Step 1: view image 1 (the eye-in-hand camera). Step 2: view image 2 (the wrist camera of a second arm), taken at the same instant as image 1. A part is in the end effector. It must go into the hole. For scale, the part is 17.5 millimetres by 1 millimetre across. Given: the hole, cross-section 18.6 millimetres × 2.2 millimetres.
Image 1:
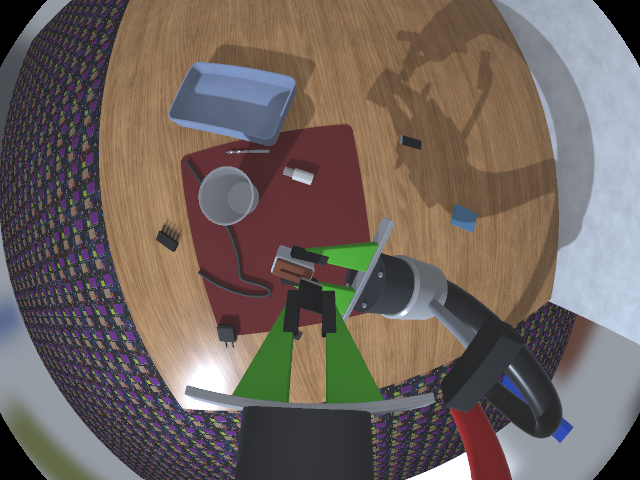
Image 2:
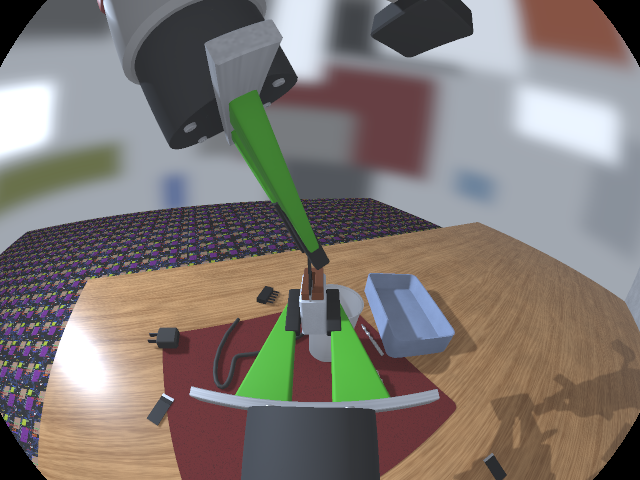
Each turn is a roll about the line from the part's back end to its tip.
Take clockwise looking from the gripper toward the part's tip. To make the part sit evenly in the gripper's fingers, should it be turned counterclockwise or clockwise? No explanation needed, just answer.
Counterclockwise
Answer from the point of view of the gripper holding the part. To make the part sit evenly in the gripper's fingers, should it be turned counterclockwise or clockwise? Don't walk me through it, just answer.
Counterclockwise
